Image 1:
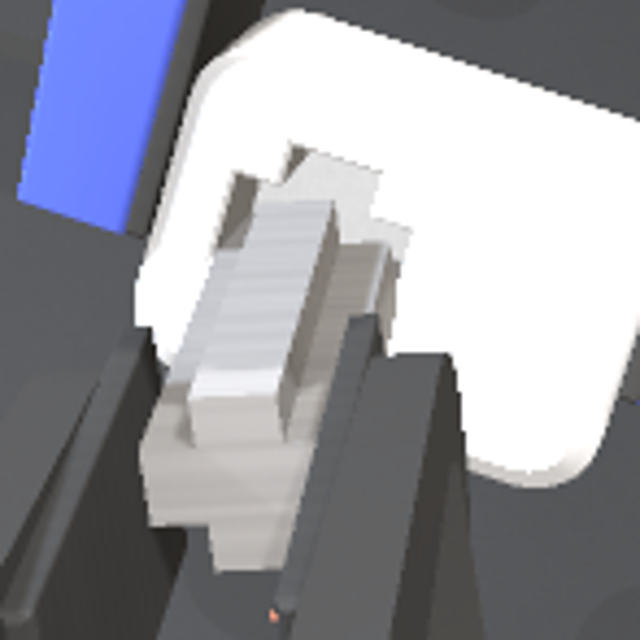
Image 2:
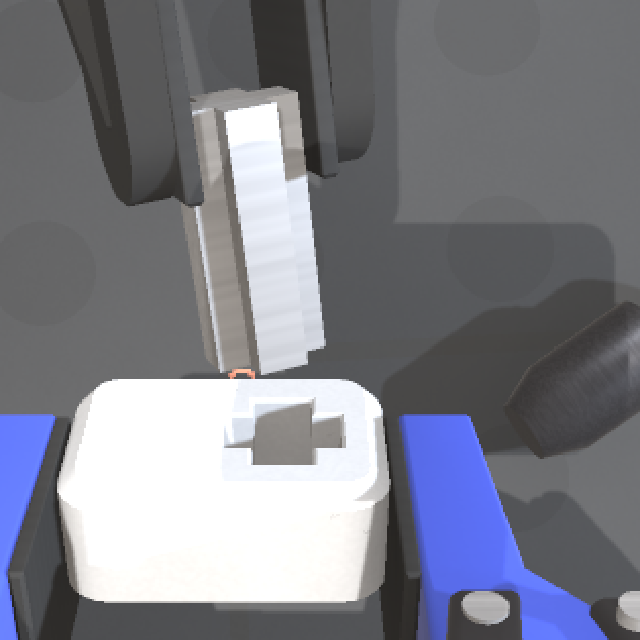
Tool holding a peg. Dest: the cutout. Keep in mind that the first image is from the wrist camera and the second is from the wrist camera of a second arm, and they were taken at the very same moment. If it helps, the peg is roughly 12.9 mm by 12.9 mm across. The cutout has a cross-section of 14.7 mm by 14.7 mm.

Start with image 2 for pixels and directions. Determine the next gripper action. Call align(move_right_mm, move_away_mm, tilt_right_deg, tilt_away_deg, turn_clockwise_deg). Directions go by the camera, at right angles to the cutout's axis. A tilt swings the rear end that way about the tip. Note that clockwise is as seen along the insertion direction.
align(1.9, 1.7, 7, -8, 21)
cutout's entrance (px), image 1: [311, 246]
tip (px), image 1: [307, 279]
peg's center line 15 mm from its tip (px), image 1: [276, 379]
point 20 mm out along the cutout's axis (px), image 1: [250, 328]
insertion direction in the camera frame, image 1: [0.09, -0.24, 0.97]
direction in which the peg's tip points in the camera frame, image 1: [0.01, -0.40, 0.92]
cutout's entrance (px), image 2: [281, 429]
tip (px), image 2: [265, 352]
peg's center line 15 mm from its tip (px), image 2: [248, 225]
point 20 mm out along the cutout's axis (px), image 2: [281, 279]
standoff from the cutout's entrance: 11.6 mm
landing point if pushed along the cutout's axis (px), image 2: [266, 437]
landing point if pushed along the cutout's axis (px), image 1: [339, 234]
